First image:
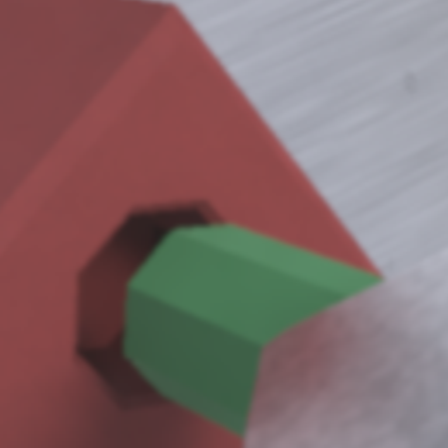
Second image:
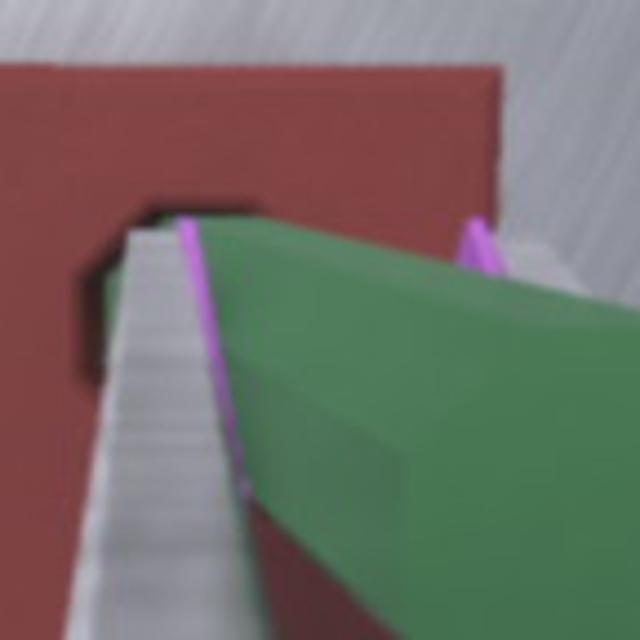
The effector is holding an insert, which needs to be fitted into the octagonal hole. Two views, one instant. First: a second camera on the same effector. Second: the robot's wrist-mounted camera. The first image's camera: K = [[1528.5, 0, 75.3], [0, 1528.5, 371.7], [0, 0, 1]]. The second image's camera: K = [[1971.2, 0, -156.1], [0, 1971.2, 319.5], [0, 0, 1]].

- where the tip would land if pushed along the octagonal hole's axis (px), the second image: (199, 315)

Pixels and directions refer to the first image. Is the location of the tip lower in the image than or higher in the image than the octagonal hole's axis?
higher
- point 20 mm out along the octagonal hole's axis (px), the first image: (299, 366)

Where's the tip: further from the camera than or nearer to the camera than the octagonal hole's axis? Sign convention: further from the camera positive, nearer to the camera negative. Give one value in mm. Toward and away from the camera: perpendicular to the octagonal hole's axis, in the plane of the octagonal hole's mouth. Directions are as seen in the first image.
0.2
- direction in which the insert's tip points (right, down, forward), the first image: [-0.51, -0.29, 0.81]
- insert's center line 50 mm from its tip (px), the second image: (410, 430)
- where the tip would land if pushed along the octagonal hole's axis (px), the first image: (169, 298)
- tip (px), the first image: (197, 310)
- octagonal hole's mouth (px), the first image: (164, 305)
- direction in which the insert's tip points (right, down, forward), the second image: [-0.01, -0.10, 0.99]
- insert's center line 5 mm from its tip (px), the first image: (229, 324)
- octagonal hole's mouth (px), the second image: (200, 327)
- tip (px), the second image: (210, 322)

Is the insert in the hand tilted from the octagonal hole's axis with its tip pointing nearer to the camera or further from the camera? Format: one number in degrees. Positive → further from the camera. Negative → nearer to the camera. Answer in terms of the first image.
0

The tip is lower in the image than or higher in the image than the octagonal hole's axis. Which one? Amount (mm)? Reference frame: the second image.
higher, 0.9 mm
